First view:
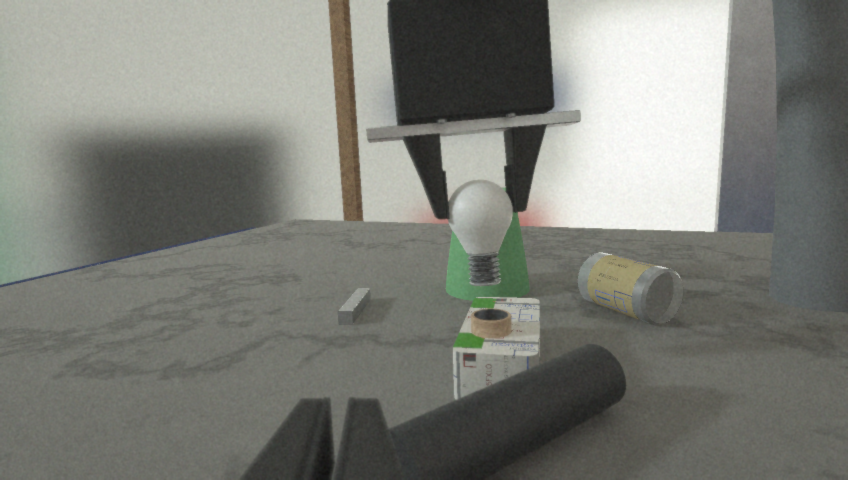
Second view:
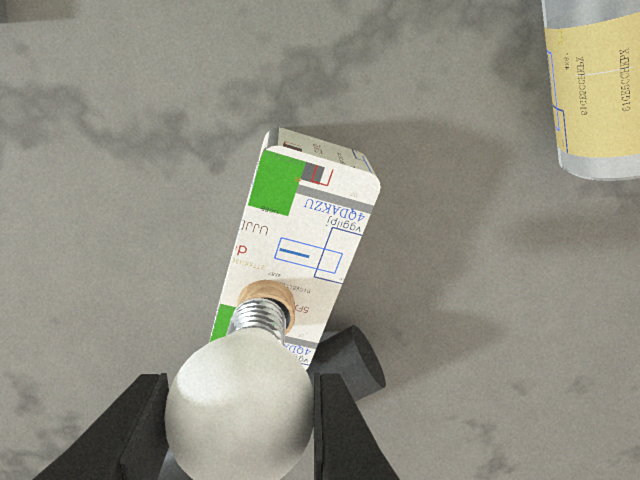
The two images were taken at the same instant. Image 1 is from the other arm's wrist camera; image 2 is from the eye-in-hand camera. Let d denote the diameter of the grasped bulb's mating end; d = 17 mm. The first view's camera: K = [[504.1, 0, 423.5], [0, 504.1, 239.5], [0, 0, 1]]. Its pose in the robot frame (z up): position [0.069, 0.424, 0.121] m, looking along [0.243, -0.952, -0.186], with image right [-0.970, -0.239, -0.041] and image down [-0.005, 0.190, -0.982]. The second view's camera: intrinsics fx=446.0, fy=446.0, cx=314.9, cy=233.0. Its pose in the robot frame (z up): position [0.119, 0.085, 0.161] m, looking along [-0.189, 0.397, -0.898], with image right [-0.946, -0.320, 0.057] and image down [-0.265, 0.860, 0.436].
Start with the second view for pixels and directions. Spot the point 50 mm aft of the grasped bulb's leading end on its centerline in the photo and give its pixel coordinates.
[233, 454]

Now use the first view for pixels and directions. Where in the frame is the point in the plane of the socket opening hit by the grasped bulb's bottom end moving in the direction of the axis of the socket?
[485, 308]

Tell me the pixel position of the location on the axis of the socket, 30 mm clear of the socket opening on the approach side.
[490, 257]

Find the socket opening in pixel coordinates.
[491, 314]

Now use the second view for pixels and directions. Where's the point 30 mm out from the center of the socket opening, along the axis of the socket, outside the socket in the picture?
[260, 382]

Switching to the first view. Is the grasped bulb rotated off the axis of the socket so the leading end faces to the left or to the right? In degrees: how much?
Right, 3°

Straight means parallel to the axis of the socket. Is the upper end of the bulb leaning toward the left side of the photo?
Yes

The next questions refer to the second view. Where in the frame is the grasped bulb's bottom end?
[259, 320]

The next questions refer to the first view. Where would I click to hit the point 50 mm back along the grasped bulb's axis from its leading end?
[477, 187]

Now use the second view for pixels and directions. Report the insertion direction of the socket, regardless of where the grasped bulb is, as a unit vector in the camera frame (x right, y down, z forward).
[-0.06, -0.44, 0.90]

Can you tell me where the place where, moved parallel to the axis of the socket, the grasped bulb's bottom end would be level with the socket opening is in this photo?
[261, 294]

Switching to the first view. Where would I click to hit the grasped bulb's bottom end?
[485, 283]

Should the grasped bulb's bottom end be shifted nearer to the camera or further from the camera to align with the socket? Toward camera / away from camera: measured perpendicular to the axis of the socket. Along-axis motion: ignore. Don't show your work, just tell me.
Nearer

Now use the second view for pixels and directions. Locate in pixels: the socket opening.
[265, 318]

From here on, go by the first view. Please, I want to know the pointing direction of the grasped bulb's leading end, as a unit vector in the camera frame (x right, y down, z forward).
[0.09, 0.99, 0.11]

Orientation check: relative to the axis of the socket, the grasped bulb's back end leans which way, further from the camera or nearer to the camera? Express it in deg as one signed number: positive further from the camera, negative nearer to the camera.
4

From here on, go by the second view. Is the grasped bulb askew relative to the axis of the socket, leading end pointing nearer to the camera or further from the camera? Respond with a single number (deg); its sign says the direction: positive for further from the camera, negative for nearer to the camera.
4

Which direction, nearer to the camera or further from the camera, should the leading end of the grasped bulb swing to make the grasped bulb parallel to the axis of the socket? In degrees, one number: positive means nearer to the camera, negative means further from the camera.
4
